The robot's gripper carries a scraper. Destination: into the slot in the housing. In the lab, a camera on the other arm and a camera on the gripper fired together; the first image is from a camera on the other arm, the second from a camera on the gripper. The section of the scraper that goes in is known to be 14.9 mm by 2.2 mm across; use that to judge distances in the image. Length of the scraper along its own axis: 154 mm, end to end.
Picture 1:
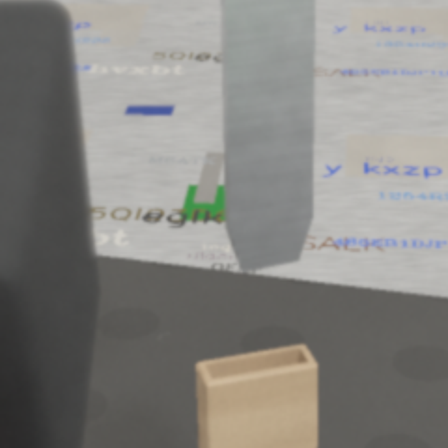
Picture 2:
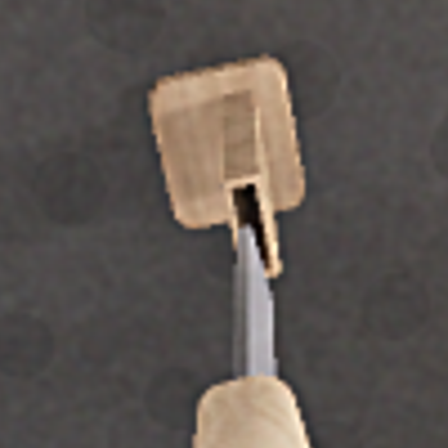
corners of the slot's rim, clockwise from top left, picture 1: (204, 364), (300, 347), (309, 362), (212, 379)
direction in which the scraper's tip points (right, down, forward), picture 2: [0.00, -0.55, 0.84]
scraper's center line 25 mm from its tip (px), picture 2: (255, 302)
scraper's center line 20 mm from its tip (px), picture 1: (269, 156)
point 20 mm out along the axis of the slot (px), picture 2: (254, 265)

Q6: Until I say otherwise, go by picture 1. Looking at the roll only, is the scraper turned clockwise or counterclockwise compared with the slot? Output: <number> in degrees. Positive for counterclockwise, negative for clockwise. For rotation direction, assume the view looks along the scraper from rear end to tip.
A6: 5

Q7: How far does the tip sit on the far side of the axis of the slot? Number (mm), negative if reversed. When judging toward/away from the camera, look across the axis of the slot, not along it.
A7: 0.1

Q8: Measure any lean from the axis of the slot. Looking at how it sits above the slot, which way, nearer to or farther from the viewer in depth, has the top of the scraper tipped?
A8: Away from the viewer

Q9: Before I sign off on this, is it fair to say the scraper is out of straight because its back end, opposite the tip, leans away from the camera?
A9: Yes
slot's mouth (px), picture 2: (251, 229)
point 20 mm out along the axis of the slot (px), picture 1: (255, 263)
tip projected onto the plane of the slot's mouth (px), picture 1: (270, 362)
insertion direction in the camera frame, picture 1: [0.01, 0.89, 0.45]
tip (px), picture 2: (255, 252)
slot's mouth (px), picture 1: (256, 363)
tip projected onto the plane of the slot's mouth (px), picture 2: (252, 217)
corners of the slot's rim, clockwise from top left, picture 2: (230, 188), (255, 182), (272, 270), (248, 274)
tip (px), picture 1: (269, 265)

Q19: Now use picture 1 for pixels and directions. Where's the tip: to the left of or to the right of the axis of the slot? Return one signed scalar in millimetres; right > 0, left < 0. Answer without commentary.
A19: 2.4

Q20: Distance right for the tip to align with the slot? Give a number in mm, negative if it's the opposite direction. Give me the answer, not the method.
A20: -2.4
